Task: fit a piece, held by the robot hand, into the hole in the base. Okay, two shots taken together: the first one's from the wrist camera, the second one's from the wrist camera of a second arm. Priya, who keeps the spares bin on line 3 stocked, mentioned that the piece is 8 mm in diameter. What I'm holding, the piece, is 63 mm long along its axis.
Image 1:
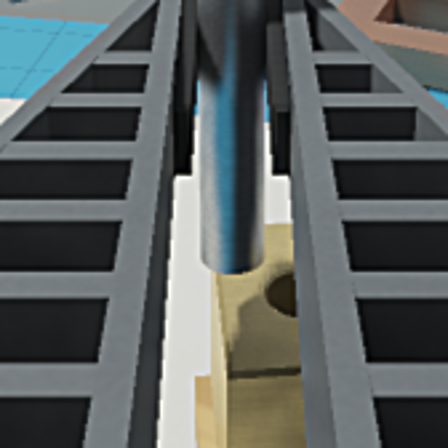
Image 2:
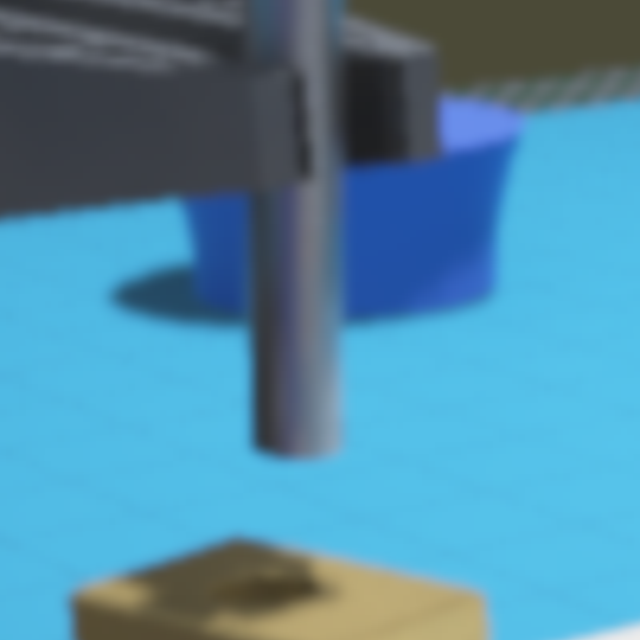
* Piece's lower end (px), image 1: [232, 255]
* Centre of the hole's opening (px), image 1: [300, 292]
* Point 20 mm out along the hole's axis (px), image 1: [303, 155]
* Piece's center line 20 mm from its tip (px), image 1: [232, 102]
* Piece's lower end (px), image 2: [296, 446]
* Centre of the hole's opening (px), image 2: [264, 587]
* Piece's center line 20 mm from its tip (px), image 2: [294, 206]
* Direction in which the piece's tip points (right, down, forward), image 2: [-0.04, 0.88, 0.48]
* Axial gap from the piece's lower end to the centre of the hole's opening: 9 mm
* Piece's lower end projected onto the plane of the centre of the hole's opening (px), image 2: [302, 553]
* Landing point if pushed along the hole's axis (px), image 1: [232, 319]
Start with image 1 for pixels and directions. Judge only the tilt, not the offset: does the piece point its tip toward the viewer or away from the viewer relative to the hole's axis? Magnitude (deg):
4° toward
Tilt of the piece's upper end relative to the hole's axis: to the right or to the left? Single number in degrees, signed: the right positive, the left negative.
0
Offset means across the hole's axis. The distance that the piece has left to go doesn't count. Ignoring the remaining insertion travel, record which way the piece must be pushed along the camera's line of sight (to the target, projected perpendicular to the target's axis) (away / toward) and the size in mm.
Away, 5 mm
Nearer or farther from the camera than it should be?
nearer
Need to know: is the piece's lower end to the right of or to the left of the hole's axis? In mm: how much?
9 mm left
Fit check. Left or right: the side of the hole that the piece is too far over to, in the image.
Left
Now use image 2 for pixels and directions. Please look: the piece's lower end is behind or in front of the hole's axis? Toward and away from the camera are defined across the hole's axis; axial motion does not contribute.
Behind
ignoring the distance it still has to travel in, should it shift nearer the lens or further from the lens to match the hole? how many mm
nearer the lens, 9 mm
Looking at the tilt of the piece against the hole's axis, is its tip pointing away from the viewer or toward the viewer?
Away
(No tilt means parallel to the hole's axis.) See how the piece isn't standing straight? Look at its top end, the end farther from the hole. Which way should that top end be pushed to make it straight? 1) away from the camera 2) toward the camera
1
